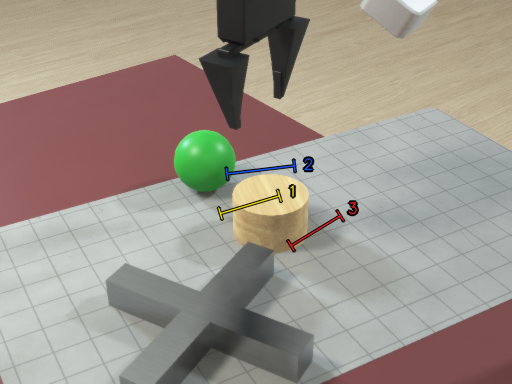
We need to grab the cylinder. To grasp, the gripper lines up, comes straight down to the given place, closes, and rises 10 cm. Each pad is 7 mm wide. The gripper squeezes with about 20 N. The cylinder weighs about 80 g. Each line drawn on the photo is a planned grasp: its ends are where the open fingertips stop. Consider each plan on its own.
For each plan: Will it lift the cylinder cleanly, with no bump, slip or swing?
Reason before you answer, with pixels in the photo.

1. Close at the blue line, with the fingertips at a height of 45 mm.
Open fingertips: [227, 173] and [294, 165]
Way in: clear.
Between the pads: nothing. They close 5 mm short of it.
Answer: No

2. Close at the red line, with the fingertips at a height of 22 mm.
Open fingertips: [291, 245] and [340, 215]
Way in: clear.
Between the pads: nothing. They close 12 mm to the side of it.
Answer: No
